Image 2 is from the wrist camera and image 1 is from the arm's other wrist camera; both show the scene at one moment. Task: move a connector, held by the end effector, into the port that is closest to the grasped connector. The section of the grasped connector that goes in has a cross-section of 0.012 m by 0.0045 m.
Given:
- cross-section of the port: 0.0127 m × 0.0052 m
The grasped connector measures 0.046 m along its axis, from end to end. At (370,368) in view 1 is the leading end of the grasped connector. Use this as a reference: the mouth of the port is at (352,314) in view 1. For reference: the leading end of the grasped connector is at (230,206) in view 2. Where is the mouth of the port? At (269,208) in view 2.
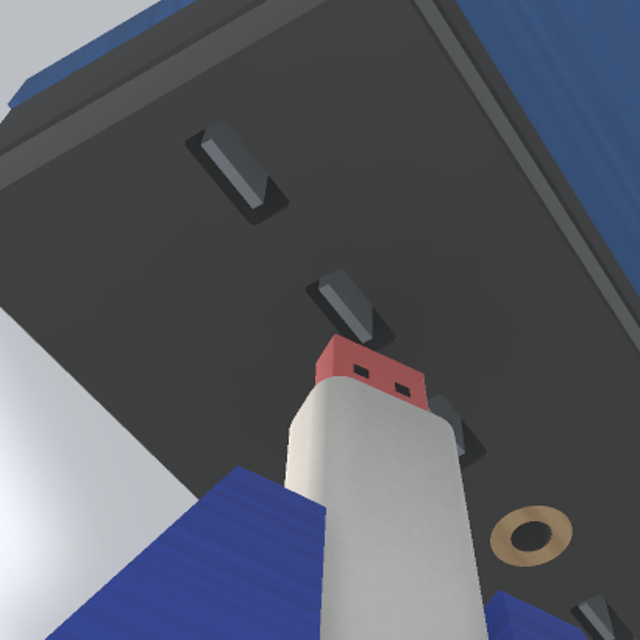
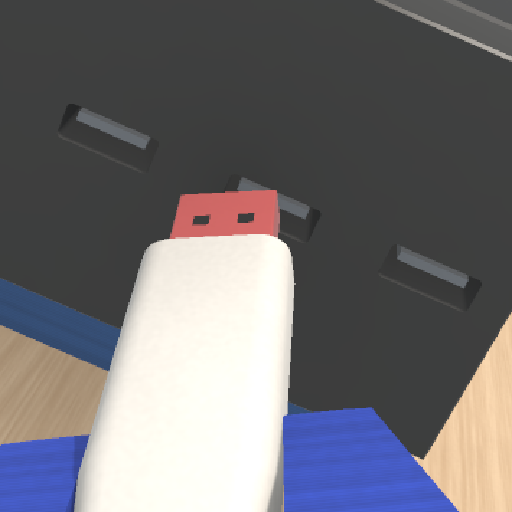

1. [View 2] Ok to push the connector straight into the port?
No. Tilt the connector's back end 5.3° left and 5.7° closer to the camera, pivoting on its tip. Turn it 27.7° clockwise, as seen from its back end. Shift the connector 5 mm right and 1 mm farther from the camera. Then slide it straight in.

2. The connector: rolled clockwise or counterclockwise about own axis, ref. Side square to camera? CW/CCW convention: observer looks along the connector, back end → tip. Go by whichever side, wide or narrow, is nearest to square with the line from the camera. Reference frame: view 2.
Counterclockwise
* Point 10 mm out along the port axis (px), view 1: (351,371)
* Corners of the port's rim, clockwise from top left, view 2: (231,172), (322,212), (306,244), (216,205)
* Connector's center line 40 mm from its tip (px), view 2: (181,492)
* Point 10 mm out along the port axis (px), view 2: (258,250)
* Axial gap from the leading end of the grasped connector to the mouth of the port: 4 mm
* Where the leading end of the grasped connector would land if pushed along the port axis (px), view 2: (236,190)
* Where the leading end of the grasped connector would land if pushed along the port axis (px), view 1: (370,344)
